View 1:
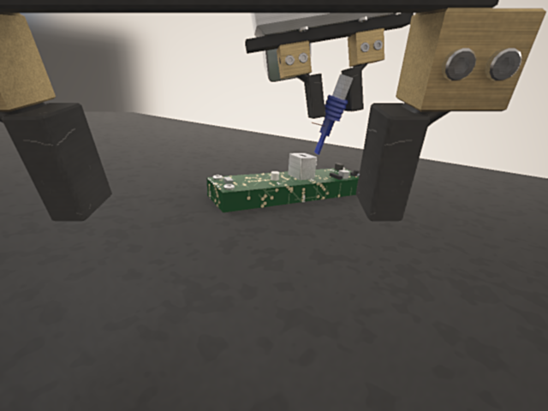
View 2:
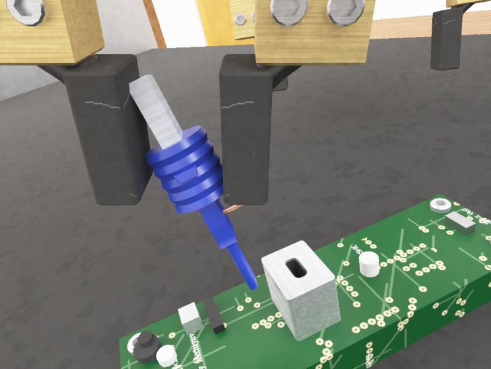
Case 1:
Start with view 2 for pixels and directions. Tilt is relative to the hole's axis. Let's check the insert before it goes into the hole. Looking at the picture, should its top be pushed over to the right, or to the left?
Right
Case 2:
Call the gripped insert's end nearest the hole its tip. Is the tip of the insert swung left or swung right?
It's swung right.
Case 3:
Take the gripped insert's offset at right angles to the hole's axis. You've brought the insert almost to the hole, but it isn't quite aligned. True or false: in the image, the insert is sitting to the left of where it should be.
True
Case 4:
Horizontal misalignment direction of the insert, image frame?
left
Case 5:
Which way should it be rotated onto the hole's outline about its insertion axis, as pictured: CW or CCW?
CCW
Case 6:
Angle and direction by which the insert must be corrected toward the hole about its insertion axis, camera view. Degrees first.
9.0° counterclockwise
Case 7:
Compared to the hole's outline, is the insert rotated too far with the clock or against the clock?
with
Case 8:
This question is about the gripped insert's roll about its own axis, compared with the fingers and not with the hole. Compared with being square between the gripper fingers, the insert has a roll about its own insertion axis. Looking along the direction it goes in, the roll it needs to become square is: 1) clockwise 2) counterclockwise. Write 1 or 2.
1
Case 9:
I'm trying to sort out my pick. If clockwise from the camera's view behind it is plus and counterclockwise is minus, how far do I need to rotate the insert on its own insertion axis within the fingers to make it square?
8.5°
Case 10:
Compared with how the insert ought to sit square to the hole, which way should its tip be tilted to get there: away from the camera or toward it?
Away from the camera
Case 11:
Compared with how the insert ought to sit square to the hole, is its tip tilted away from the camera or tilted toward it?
Toward it
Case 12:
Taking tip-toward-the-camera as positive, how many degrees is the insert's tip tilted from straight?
10.1 degrees
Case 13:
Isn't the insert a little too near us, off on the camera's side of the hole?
Yes
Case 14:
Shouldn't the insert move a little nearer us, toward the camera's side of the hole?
No
